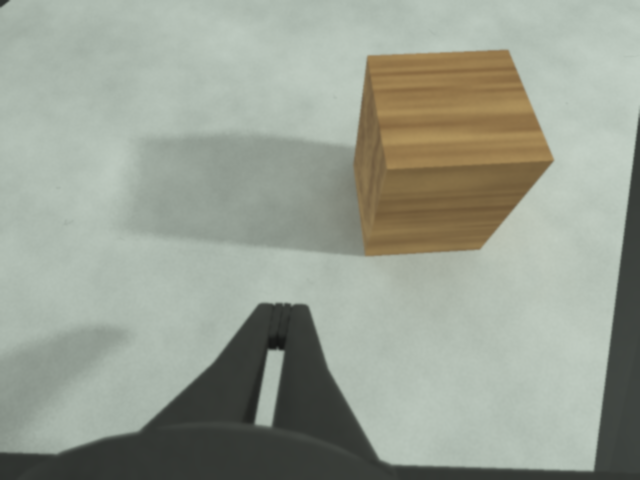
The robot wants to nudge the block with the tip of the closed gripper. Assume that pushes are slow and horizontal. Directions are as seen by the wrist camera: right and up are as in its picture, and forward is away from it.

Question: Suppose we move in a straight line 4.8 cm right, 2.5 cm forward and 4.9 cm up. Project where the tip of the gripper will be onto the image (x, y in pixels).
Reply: (438, 146)

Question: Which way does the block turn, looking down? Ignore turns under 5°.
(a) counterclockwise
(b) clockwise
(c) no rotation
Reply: c

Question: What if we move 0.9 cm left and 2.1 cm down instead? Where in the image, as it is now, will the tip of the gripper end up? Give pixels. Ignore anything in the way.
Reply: (250, 390)

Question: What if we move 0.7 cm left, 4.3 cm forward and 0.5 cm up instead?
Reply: (274, 276)

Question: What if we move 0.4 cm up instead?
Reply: (283, 295)
